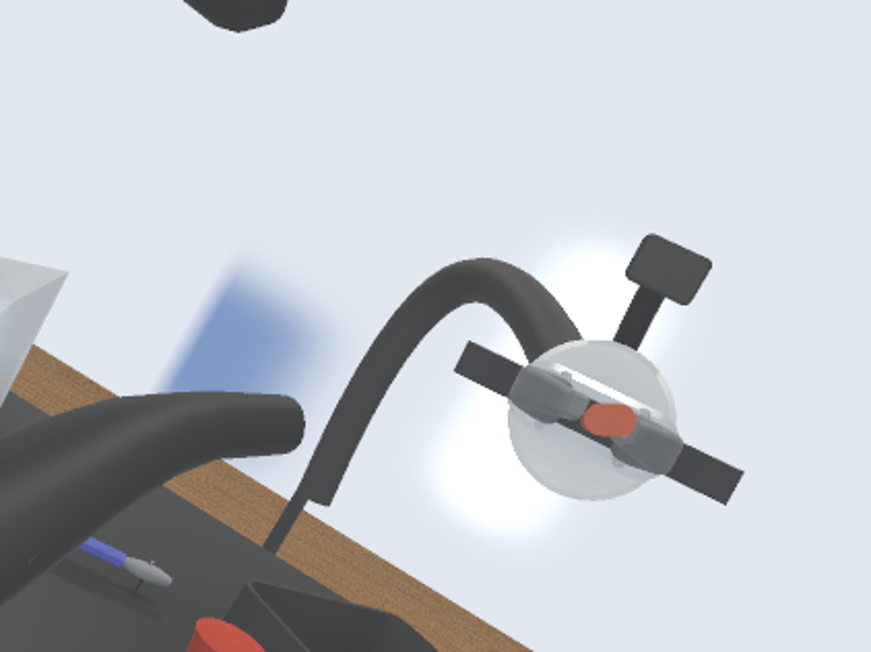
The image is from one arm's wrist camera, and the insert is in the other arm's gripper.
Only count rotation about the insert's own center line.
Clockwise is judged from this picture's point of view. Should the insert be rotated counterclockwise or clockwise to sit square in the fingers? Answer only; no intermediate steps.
clockwise

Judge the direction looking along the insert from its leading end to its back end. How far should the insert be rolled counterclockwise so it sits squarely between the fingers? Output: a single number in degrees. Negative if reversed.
-23
